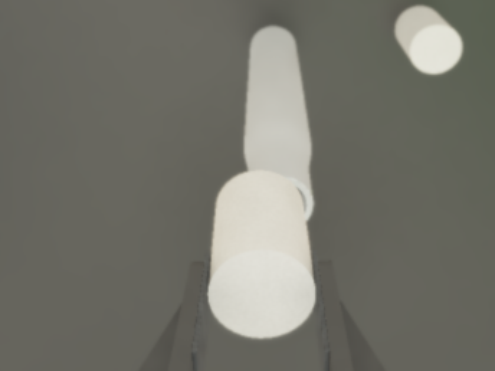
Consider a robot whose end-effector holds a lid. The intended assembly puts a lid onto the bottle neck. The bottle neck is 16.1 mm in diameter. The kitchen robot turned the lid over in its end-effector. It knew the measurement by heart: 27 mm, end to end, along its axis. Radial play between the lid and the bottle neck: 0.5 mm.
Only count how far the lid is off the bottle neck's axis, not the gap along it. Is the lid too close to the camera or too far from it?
Too close

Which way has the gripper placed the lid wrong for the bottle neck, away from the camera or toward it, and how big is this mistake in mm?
Toward the camera, 6.5 mm.

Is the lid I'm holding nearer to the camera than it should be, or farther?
It's nearer than it should be.

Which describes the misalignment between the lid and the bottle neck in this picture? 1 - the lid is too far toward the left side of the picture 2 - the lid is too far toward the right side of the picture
1

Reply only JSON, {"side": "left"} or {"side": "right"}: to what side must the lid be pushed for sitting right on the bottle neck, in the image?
{"side": "right"}
